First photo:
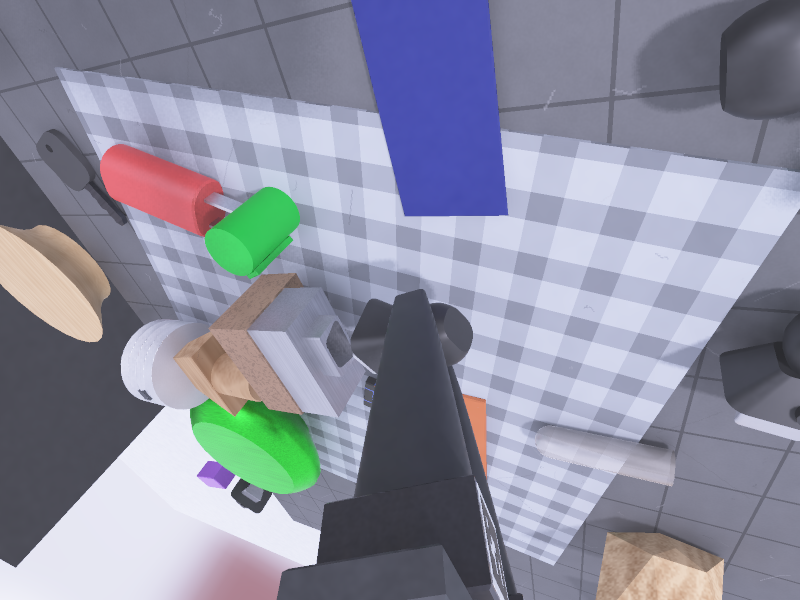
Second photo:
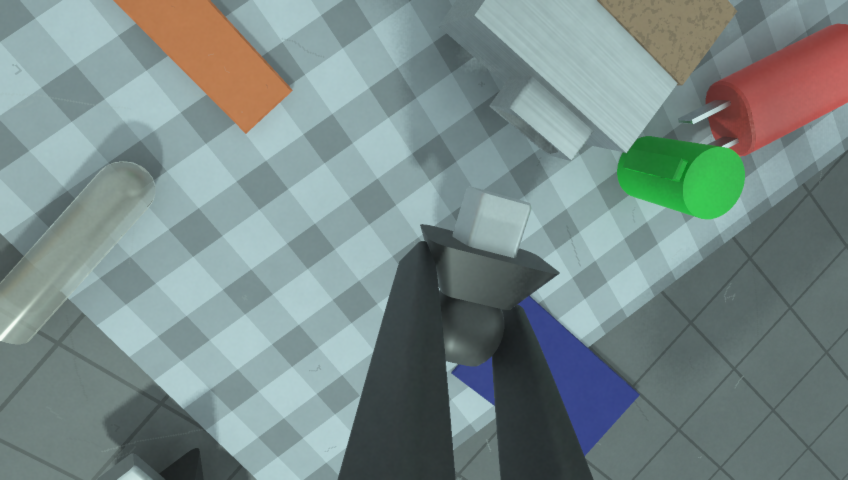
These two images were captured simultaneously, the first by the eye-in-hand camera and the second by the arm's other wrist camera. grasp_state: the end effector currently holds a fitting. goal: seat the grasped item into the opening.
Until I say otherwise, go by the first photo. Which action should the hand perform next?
Swing the fitting's back end 13 degrees toward the bottom of the picture and 15 degrees to the far side, pivoting on its leading end. Turn it 8 degrees clockwise, as seen from its back end. Shift the fitting 3 mm toward the top of the picture and 5 mm to the far side. Then guide it straight in.
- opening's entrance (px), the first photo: [339, 346]
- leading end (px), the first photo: [367, 355]
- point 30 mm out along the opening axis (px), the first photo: [402, 350]
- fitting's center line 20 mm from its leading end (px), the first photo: [404, 344]
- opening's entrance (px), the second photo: [529, 133]
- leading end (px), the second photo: [503, 196]
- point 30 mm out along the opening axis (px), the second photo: [462, 226]
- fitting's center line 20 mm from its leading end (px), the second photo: [480, 270]
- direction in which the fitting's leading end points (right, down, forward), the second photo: [0.28, -0.94, -0.18]
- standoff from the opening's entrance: 18 mm
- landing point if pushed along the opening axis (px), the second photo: [545, 139]
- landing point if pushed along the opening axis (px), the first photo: [330, 352]
